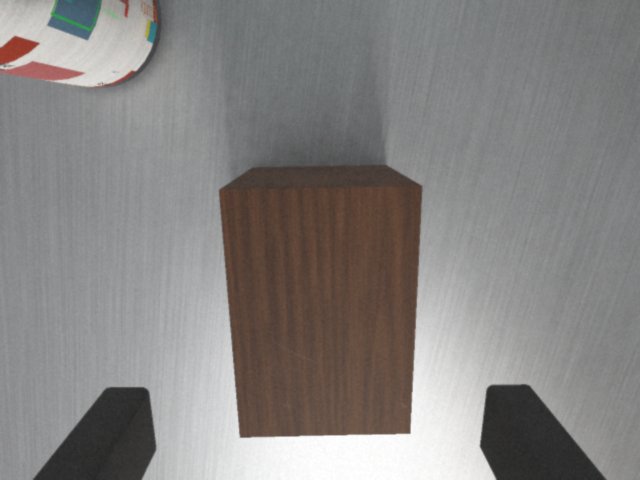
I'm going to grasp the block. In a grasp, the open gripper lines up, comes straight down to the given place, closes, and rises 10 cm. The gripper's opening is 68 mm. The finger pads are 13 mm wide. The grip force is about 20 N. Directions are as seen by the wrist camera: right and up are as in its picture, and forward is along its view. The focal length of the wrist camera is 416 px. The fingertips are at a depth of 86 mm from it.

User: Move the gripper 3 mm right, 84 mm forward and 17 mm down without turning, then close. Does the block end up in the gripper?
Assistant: Yes

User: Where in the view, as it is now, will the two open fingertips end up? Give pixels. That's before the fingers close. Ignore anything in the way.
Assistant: (244, 371) and (410, 370)
